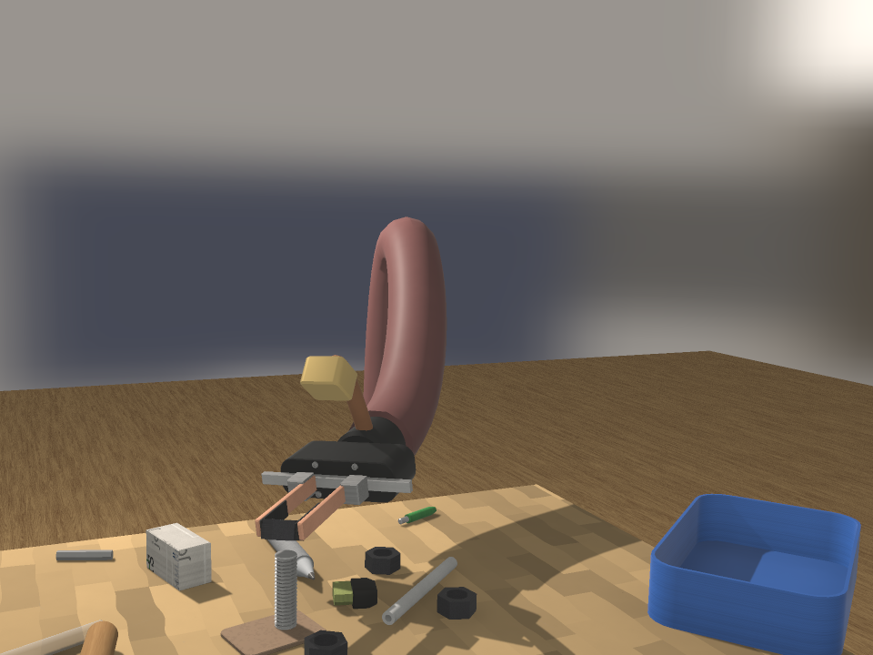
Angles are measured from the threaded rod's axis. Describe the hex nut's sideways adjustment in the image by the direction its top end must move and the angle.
Left, 5°
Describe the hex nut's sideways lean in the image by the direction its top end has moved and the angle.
Right, 5°
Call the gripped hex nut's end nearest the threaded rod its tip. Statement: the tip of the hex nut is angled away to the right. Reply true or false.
false
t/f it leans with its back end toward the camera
false
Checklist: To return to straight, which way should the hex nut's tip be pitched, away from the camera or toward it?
The tip should be pitched 19° away from the camera.
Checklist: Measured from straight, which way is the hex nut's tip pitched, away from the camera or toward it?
The tip is pitched 19° toward the camera.
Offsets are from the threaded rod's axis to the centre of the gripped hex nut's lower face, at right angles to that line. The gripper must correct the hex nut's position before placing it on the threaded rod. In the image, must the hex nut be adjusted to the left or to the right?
To the right
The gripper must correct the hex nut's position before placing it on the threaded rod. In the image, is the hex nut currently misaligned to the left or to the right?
To the left
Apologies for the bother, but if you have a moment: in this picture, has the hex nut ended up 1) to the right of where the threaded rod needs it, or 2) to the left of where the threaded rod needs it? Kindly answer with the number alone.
2
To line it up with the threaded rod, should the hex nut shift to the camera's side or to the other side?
the other side
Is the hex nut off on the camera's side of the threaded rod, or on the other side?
the camera's side
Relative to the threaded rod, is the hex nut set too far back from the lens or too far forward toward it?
Too far forward toward the lens, 4 mm.
